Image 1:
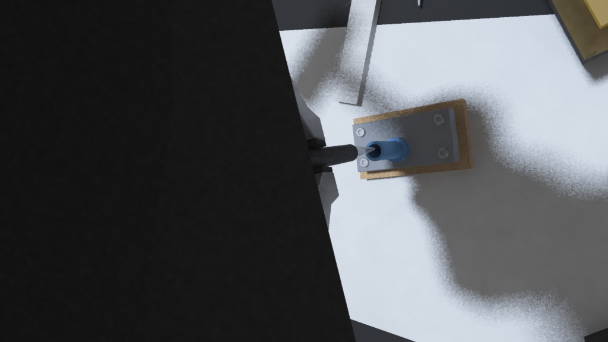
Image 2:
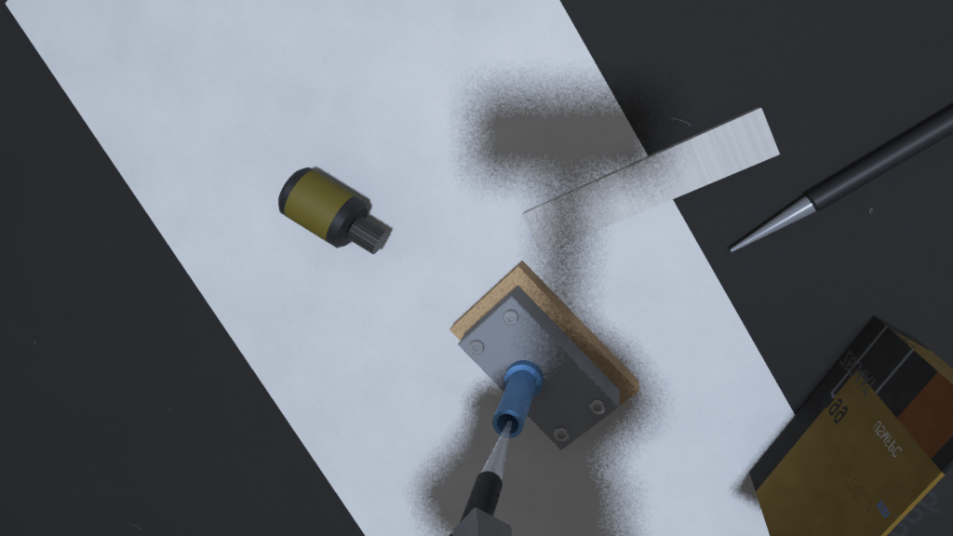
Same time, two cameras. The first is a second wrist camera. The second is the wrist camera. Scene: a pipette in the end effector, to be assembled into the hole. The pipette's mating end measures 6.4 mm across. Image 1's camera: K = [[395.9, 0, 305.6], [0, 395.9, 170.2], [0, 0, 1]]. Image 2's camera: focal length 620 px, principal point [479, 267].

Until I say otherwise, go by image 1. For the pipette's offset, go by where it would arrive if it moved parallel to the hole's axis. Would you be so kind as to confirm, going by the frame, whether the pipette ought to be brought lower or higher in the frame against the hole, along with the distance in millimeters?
Lower, 1.1 mm

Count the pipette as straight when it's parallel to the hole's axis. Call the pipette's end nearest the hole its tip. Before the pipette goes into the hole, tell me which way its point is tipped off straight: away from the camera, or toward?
Away

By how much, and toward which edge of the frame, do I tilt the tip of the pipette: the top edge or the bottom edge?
2° toward the bottom edge

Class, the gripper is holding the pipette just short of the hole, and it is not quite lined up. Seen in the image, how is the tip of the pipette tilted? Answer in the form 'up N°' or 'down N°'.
up 2°
